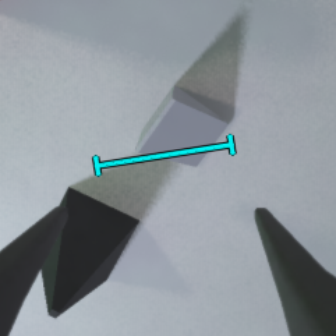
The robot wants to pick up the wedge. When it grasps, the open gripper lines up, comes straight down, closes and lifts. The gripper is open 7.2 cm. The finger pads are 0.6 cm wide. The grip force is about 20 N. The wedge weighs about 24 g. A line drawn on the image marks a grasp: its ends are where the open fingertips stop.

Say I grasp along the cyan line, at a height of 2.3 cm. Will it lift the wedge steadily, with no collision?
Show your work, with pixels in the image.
Open fingertips: (97, 165) and (231, 144)
Way in: clear.
The fingers overlap it by 0.8 cm from their tips.
They meet a corner or a slope.
That's too steep for friction to hold.
Answer: No.
